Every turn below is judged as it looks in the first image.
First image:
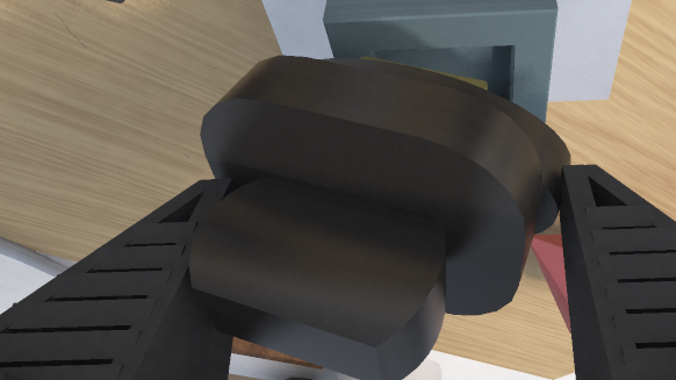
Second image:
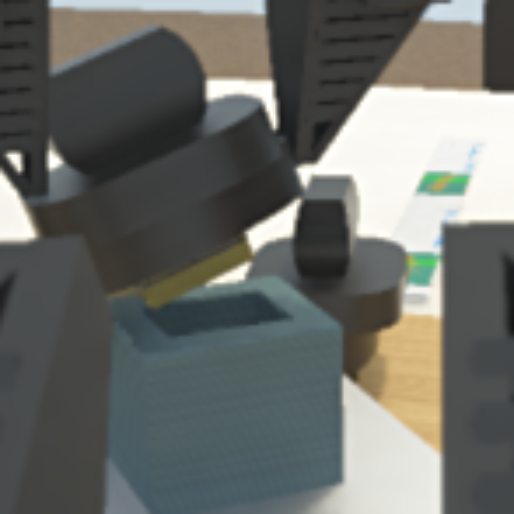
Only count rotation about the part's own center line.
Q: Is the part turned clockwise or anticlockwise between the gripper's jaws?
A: clockwise

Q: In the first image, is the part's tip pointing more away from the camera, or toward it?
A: away

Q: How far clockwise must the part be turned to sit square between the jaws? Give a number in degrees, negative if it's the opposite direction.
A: -4
